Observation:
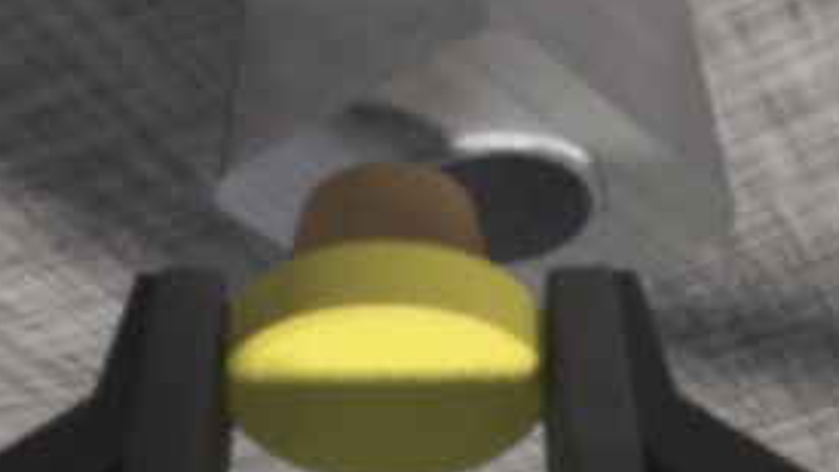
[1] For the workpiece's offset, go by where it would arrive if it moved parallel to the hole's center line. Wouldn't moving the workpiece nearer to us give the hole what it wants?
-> No
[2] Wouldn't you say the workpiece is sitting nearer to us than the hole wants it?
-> Yes
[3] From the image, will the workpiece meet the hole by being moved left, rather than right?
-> No
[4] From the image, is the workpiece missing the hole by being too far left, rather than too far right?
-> Yes
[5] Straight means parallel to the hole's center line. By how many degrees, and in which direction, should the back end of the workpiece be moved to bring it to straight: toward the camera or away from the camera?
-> 7°, away from the camera
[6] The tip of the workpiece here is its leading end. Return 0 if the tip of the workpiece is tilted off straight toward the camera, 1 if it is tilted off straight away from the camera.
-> 1
